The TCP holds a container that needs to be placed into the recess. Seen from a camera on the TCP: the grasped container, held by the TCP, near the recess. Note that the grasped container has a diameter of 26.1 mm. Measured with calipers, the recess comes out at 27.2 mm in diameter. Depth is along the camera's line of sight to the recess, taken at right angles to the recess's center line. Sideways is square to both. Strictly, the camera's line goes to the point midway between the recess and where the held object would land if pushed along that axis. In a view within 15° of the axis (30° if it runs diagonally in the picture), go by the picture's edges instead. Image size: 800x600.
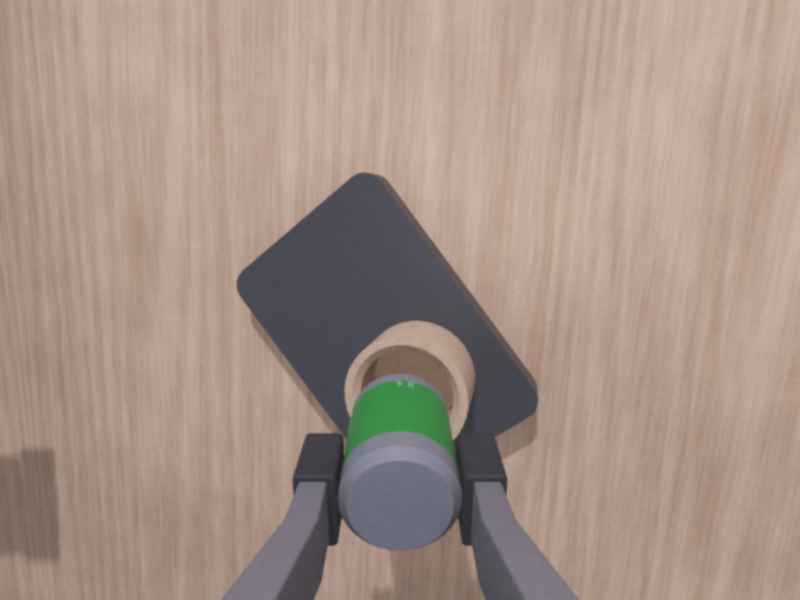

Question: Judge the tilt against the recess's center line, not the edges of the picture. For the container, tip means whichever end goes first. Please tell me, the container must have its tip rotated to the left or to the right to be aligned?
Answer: To the right.
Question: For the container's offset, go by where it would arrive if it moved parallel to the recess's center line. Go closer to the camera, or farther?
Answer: Closer.
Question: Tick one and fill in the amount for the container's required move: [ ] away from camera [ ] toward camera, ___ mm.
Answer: Toward camera, 2.1 mm
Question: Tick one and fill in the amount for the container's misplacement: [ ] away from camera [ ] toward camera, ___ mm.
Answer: Away from camera, 2.1 mm
